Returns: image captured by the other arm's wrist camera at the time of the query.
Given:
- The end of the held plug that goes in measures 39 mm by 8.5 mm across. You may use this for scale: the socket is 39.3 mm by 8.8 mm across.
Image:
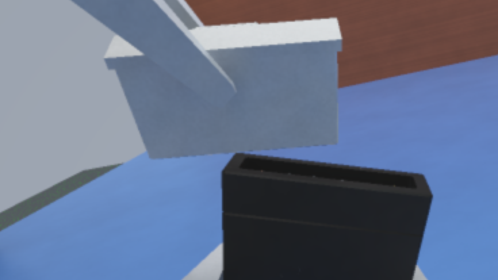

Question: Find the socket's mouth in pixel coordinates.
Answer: [328, 172]
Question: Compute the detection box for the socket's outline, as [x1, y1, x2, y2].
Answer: [238, 156, 417, 189]
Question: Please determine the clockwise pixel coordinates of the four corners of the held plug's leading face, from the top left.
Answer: [155, 137], [335, 122], [339, 144], [149, 160]
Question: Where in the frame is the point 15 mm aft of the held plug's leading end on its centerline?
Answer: [230, 69]
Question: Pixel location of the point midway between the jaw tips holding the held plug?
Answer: [232, 92]
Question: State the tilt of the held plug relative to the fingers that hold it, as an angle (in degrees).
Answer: 42
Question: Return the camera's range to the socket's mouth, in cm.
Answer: 10.7 cm
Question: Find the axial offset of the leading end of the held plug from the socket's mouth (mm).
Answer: 6
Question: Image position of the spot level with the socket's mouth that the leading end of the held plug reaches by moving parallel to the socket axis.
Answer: [244, 167]
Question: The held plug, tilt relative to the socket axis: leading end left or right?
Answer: right
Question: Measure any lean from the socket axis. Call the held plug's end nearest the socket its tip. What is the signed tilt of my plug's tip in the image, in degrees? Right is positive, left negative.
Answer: 9°
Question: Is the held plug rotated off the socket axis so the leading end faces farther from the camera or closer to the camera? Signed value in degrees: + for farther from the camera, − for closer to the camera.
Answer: 18
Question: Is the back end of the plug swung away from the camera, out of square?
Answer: No
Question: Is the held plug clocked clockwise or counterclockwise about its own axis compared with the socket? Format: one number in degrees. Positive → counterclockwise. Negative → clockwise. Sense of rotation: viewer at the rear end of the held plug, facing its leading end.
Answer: 8
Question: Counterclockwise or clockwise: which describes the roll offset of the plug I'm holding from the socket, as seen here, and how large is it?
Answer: Counterclockwise, 8°.
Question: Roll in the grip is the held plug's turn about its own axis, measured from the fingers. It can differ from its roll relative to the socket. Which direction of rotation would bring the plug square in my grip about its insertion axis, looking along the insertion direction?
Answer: Counterclockwise
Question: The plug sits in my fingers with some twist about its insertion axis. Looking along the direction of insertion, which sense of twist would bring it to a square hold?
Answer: Counterclockwise
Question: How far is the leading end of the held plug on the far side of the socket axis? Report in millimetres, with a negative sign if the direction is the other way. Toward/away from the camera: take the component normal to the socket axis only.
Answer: -2
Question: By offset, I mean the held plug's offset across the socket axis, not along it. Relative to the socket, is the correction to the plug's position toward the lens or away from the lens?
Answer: Away from the lens
